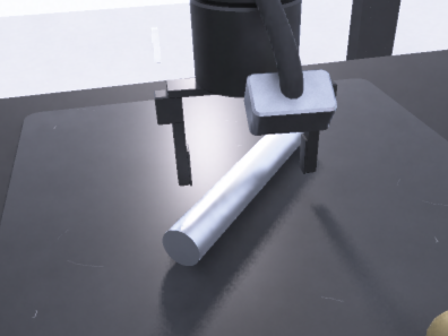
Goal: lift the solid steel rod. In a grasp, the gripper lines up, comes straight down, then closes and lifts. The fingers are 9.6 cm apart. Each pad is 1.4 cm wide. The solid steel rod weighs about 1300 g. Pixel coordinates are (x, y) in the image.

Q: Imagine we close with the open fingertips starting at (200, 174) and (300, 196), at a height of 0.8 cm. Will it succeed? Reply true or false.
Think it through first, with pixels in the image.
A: Way in: clear.
The fingers overlap it by 2.3 cm from their tips.
Width at the pads: 3.1 cm
Once gripped, the pads press on it head-on.
Weight: about 1300 g
Center of mass: (246, 178), 0.2 cm horizontally from the middle of where it's gripped
The pads can hold that.
Answer: true
